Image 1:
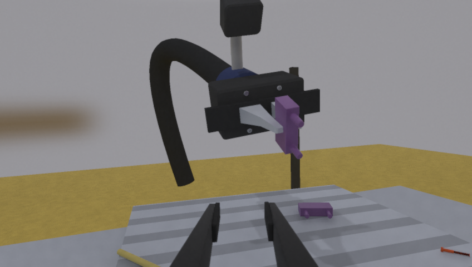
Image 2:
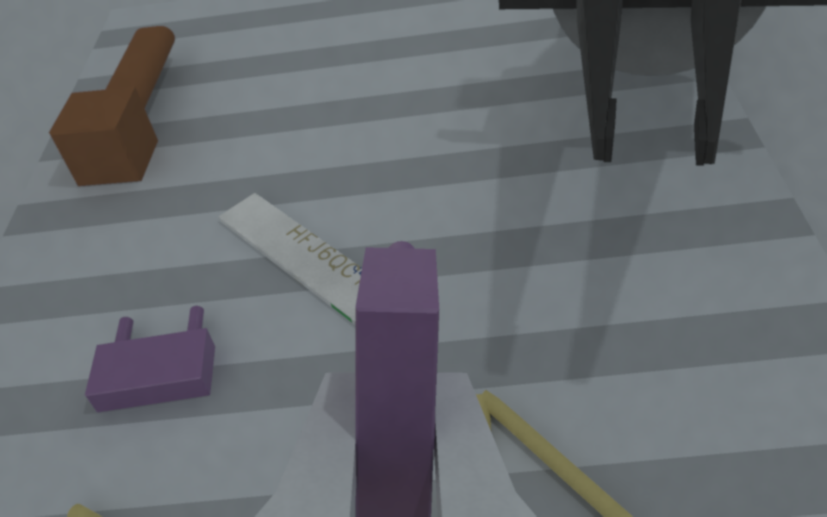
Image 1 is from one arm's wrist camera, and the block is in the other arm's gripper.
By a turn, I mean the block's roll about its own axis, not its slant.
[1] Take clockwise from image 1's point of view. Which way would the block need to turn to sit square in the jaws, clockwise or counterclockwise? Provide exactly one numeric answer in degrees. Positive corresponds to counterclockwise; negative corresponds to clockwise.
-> -0.9
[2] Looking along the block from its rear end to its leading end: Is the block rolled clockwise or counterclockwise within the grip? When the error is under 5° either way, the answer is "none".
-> none
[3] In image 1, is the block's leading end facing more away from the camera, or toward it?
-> Toward
